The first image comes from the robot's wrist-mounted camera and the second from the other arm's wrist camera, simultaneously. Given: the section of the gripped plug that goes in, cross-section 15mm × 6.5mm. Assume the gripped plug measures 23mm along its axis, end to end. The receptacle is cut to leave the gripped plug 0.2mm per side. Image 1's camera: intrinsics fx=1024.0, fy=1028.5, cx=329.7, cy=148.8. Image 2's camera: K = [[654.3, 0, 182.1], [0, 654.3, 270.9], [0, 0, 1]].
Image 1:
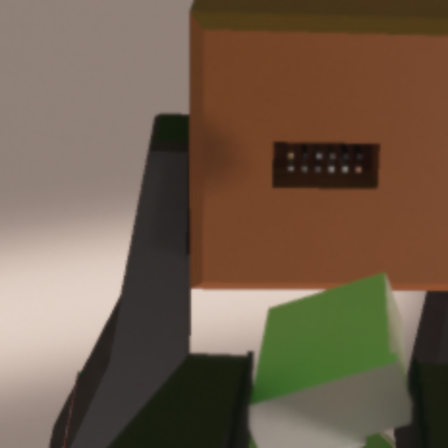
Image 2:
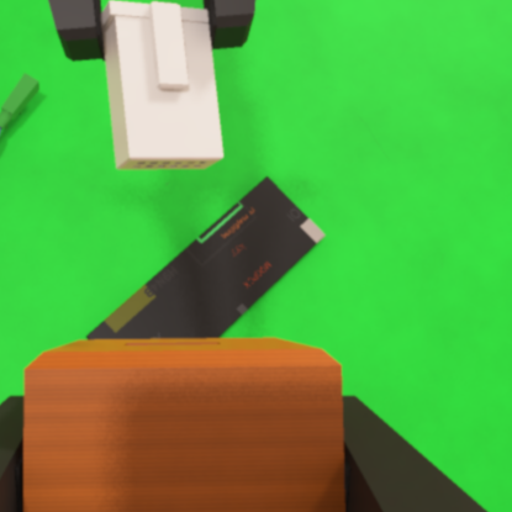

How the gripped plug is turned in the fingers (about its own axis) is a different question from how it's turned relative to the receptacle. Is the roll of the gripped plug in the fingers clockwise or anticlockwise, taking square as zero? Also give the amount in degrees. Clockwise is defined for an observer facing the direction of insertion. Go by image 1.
Anticlockwise, 21 degrees
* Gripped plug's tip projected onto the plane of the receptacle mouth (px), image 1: [321, 228]
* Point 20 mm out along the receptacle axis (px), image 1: [336, 215]
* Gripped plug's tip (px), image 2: [170, 164]

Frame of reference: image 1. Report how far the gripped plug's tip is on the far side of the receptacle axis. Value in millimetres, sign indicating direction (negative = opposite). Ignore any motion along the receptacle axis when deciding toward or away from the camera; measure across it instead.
9.5
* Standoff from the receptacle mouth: 27.5 mm
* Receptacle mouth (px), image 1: [326, 165]
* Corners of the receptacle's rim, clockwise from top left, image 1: [273, 141], [380, 143], [377, 189], [272, 187]
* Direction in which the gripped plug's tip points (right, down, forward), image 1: [0.03, -0.29, 0.96]
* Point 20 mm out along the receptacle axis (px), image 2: [171, 222]
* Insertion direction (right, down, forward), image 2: [0.01, 1.00, -0.06]

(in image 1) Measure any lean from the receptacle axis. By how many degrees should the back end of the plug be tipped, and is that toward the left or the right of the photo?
5°, toward the right.

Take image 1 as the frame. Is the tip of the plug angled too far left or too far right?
Too far right
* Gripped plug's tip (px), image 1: [335, 312]
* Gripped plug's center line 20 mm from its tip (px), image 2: [156, 36]

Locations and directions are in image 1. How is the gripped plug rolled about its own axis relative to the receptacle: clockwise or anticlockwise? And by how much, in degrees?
Anticlockwise, 21 degrees

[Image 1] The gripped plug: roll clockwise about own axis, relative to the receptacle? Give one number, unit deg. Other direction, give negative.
-21

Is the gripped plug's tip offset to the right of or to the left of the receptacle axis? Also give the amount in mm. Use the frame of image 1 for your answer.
Left, 2.2 mm

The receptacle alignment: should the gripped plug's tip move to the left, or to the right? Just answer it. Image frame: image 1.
Right
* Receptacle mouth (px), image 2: [172, 343]
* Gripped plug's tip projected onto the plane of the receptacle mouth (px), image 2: [171, 347]
